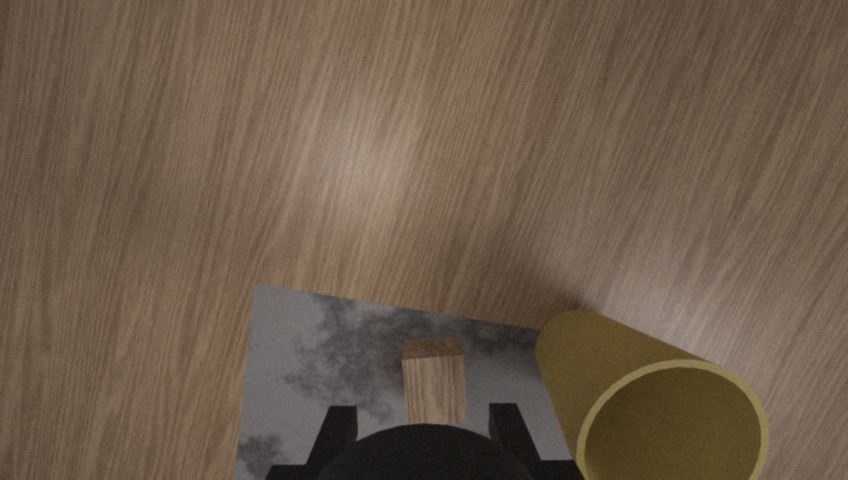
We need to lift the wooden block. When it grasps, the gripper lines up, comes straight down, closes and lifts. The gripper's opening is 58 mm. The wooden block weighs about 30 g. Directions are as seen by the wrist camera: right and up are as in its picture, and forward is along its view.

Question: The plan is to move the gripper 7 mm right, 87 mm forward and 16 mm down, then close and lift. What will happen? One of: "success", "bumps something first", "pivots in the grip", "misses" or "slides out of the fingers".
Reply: success

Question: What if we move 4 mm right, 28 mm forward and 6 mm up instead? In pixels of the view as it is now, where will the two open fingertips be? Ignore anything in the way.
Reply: (375, 378) and (485, 376)

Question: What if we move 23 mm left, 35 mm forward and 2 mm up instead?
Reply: (327, 381) and (433, 379)

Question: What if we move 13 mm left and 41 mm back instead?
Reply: (295, 478) and (470, 475)

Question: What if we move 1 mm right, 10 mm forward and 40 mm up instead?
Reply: (364, 322) and (486, 320)

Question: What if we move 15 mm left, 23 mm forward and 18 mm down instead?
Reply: (337, 430) and (451, 429)

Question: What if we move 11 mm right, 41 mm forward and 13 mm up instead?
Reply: (391, 357) and (494, 356)
